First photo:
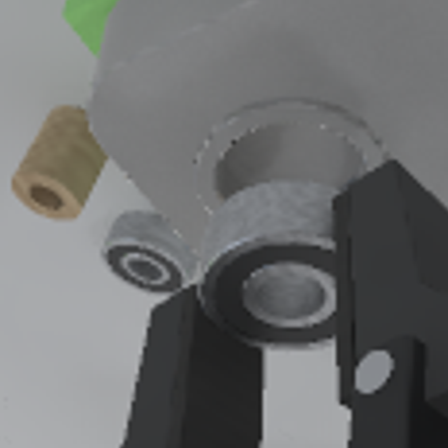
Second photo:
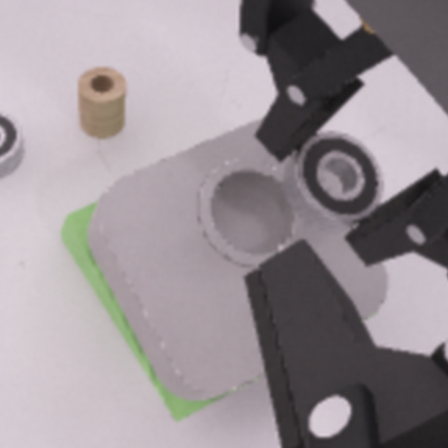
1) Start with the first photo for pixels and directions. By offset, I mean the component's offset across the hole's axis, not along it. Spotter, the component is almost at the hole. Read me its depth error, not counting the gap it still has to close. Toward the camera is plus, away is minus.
+11 mm
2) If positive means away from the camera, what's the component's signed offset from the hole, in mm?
-11 mm
